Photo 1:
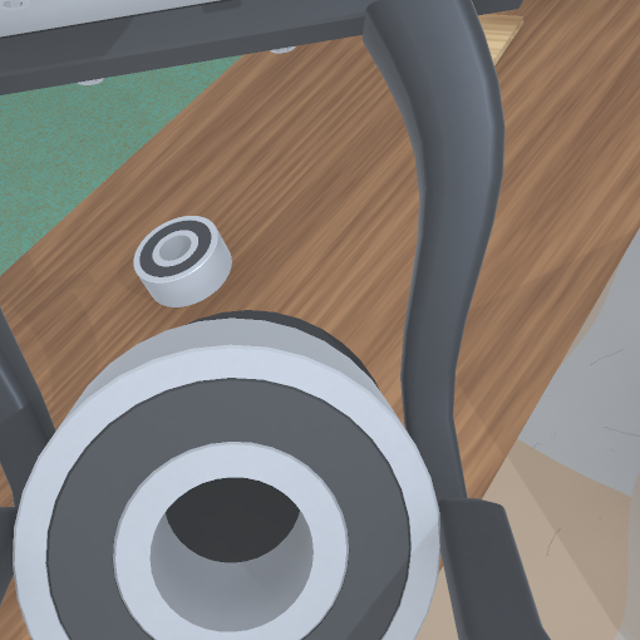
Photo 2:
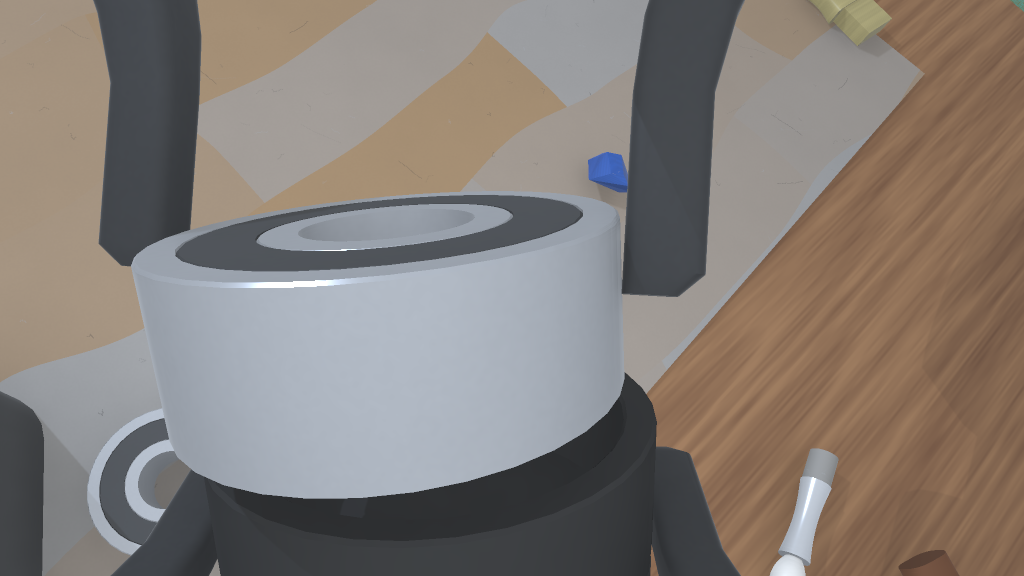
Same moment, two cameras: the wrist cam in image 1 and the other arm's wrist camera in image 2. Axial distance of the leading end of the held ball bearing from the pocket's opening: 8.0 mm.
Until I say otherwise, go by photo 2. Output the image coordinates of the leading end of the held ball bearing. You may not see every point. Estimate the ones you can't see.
(406, 377)

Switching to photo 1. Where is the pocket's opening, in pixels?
(238, 548)

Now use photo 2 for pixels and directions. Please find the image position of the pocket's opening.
(436, 405)

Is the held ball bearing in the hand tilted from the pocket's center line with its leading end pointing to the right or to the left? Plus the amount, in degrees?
Right, 2°

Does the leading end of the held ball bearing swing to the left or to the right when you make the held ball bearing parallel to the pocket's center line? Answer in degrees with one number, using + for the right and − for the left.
-2

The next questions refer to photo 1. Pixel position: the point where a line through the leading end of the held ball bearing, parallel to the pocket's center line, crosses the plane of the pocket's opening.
(236, 474)

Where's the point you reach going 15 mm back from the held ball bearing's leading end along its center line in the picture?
(232, 551)

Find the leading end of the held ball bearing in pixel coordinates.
(233, 497)

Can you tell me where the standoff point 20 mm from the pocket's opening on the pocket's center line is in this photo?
(229, 626)

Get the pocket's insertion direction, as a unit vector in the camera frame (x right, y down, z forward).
[-0.06, -0.11, 0.99]

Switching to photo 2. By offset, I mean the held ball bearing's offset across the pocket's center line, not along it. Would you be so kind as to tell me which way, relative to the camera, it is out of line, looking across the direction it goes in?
Toward the camera

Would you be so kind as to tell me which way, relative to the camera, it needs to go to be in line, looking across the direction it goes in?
Away from the camera

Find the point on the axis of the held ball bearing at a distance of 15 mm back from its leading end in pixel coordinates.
(389, 233)

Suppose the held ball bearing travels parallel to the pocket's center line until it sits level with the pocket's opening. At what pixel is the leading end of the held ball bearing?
(411, 447)

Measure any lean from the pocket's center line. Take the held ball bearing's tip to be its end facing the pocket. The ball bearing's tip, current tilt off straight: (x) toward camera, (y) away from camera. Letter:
x

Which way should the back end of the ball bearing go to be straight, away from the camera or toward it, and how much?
Toward the camera, 2 degrees.
